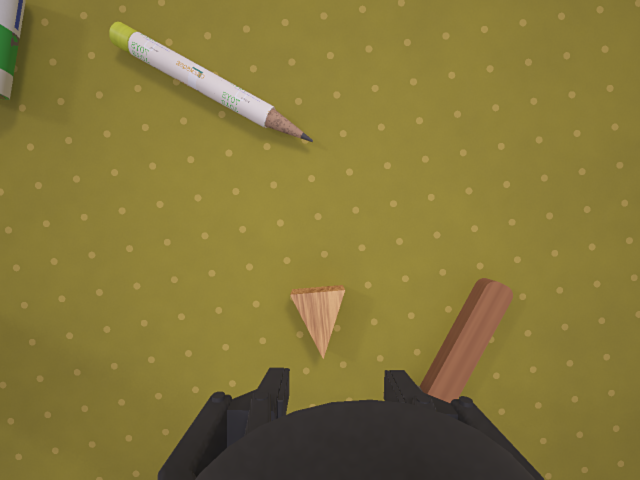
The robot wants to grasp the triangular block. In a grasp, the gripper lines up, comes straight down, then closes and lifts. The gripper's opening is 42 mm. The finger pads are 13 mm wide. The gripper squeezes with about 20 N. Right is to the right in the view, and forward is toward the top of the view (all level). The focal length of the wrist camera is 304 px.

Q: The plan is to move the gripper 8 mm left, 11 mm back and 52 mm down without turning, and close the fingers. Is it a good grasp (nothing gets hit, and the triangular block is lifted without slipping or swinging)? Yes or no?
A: Yes

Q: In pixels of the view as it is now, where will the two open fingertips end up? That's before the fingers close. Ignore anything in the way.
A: [284, 356] and [351, 357]

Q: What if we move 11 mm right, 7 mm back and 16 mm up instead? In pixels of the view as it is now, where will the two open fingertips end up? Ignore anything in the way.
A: [313, 419] and [419, 421]

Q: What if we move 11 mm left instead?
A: [264, 382] and [358, 384]
